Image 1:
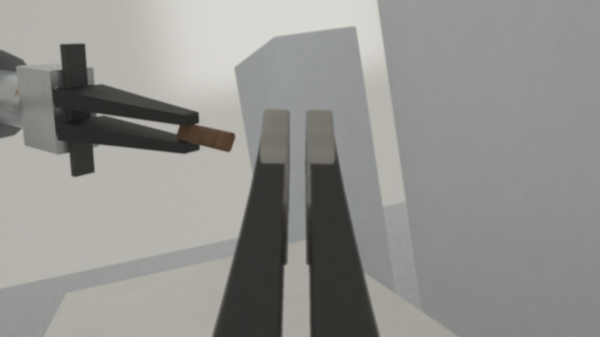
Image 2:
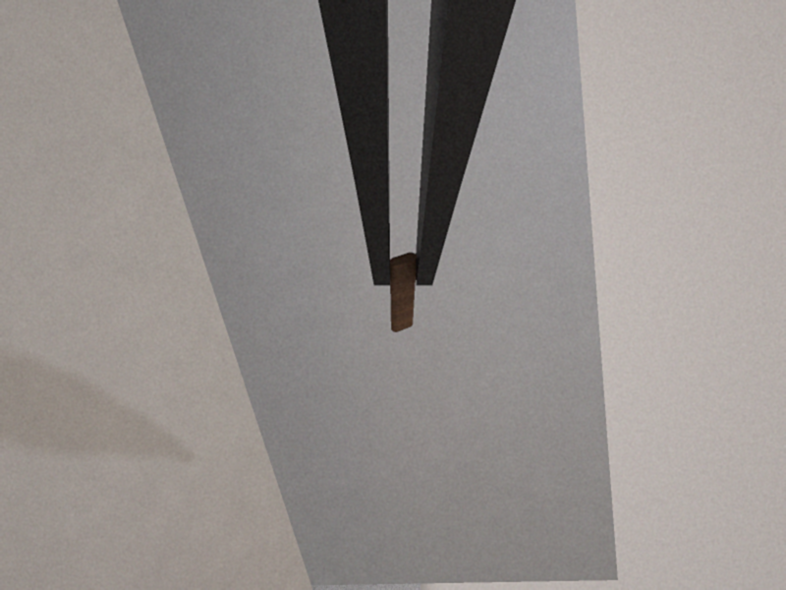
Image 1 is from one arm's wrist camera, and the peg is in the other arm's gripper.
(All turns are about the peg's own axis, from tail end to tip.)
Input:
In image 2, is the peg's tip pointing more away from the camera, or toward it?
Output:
Away
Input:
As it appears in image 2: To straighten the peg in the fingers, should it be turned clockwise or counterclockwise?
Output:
Clockwise
